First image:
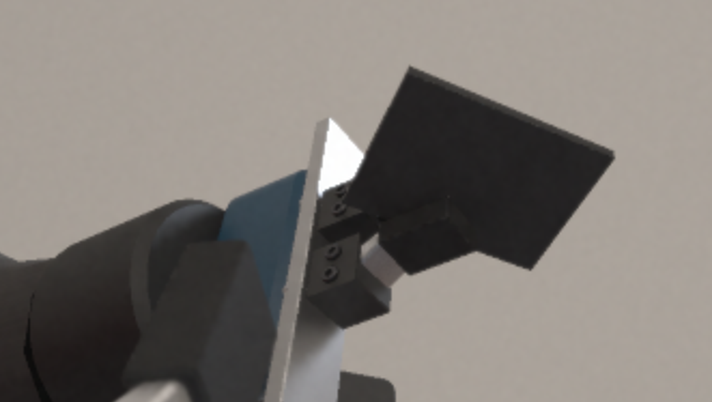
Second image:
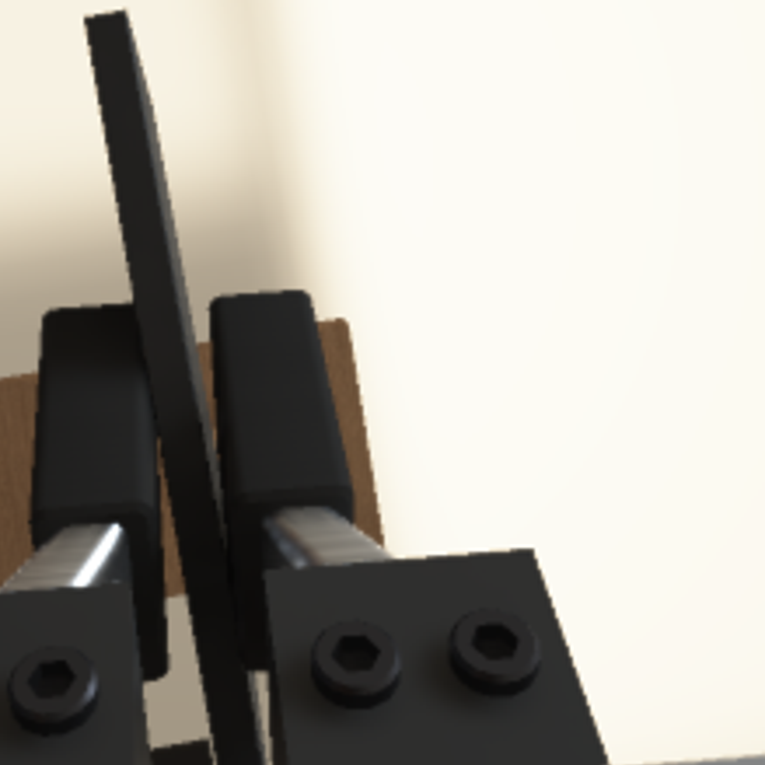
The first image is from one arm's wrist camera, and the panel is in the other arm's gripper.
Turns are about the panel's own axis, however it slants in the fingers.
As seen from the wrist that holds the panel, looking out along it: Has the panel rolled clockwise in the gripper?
no
